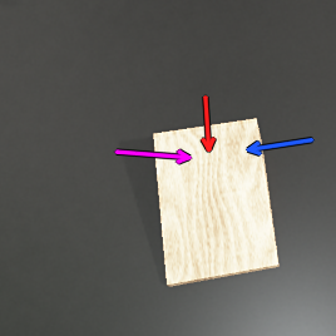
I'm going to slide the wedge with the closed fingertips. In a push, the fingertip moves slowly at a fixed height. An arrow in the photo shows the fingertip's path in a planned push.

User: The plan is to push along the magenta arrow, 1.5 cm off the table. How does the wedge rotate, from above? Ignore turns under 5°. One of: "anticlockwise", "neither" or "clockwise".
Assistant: clockwise
